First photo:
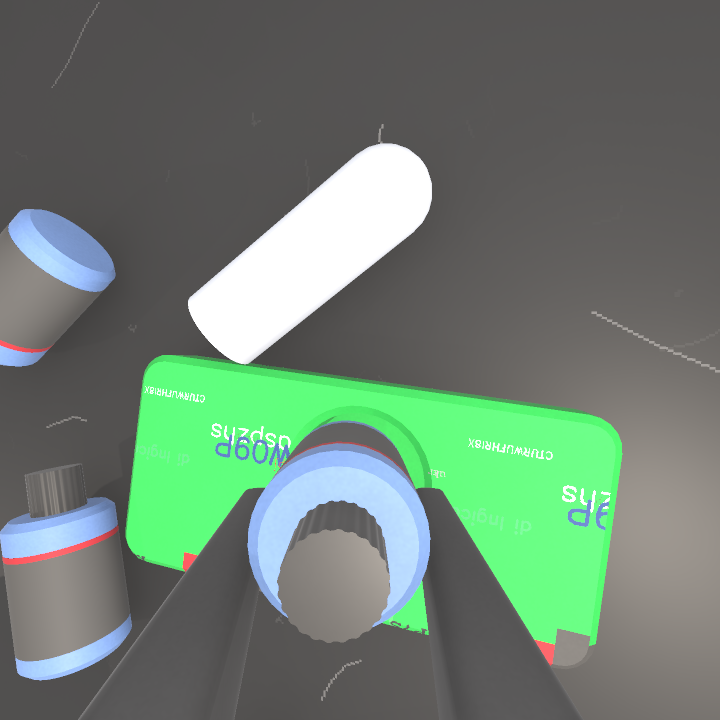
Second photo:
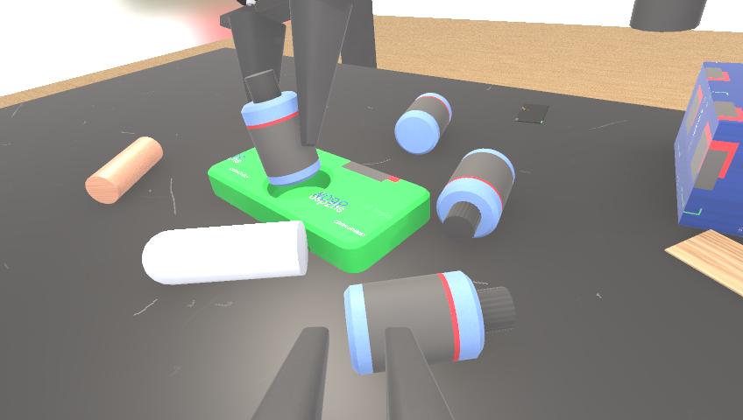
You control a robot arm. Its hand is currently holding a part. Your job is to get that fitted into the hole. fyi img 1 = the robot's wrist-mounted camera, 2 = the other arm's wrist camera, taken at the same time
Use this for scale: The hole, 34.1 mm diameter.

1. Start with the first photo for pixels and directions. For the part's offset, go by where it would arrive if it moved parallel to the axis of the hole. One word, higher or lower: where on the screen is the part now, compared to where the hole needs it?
higher

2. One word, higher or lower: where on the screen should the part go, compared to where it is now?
lower

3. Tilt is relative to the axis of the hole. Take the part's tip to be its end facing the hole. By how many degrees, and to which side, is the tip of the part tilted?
13° to the left

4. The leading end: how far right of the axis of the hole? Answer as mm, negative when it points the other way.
-1.2

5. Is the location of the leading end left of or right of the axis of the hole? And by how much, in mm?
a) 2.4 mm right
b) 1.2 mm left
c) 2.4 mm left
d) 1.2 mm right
b
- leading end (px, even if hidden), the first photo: (346,478)
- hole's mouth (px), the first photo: (355,482)
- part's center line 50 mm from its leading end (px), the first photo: (335,573)
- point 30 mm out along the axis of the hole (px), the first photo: (317,523)
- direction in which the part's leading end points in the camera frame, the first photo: [0.00, 0.01, 1.00]
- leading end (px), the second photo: (296,176)
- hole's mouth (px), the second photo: (298,180)
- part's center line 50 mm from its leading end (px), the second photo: (261,80)
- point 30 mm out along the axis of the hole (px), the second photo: (287,127)
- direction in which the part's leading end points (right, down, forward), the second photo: [0.26, 0.87, 0.42]
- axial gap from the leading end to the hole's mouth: 3.8 mm
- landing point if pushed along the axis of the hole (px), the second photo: (297,182)
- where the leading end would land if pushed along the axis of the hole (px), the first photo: (350,474)
